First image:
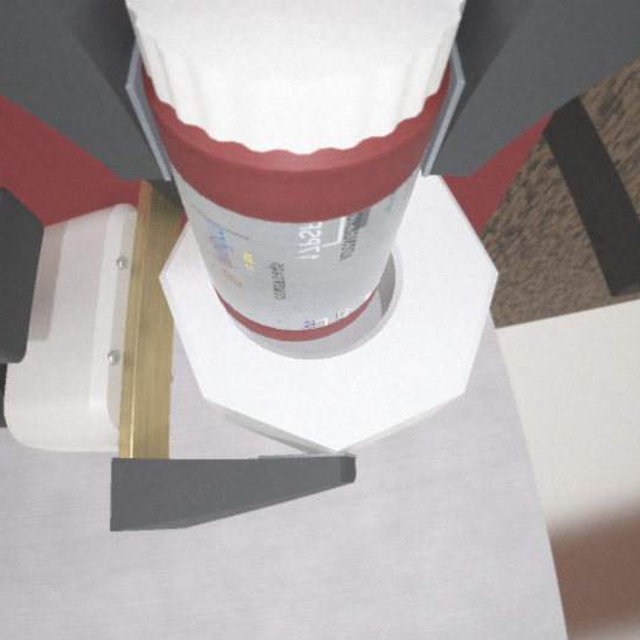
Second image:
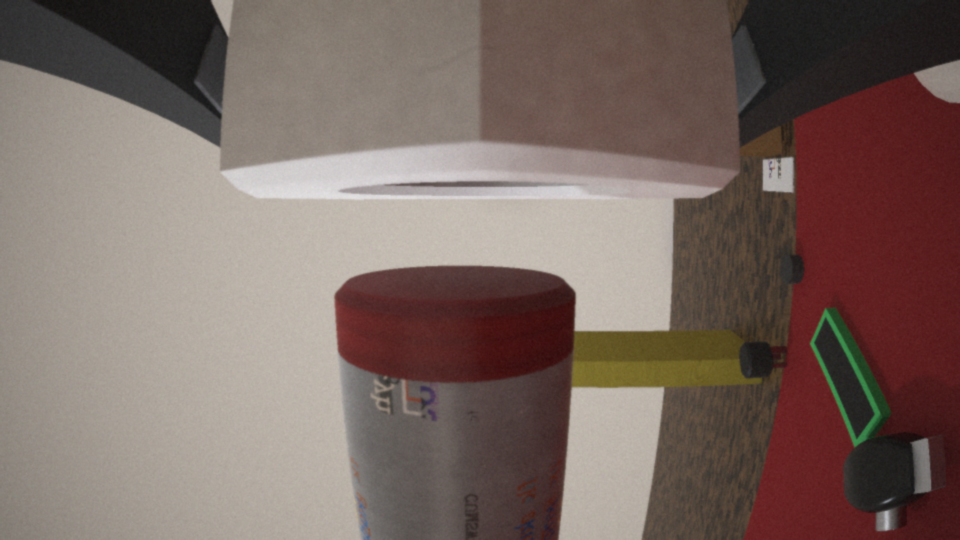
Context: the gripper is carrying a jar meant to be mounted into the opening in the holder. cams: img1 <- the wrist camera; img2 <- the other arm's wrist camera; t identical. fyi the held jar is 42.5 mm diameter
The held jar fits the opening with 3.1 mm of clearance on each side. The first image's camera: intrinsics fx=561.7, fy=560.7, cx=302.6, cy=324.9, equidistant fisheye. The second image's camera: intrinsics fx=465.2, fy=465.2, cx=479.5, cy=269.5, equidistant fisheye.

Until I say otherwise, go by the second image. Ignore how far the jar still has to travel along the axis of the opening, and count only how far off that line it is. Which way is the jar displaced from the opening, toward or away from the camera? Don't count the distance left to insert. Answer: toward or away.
toward
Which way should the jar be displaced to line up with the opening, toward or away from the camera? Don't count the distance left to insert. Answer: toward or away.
away
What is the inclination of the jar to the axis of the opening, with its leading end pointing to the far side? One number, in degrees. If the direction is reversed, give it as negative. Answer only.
-1
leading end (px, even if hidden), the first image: (295, 262)
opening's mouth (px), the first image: (310, 268)
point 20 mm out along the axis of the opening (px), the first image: (311, 235)
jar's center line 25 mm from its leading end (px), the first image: (295, 213)
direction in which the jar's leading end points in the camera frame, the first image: [-0.01, 0.31, 0.95]
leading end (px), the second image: (454, 278)
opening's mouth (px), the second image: (483, 190)
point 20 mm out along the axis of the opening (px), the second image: (483, 298)
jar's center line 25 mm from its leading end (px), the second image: (456, 408)
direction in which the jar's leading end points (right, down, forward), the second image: [0.00, -0.99, -0.13]
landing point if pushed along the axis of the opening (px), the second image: (454, 189)
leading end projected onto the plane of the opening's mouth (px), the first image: (296, 285)
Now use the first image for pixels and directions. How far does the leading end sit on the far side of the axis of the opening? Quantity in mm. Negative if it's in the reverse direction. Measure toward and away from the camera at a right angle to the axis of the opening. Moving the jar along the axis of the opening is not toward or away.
-5
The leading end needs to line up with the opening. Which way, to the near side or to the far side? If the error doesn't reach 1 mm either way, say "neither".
far side
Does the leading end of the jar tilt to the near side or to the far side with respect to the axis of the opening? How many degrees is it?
0°
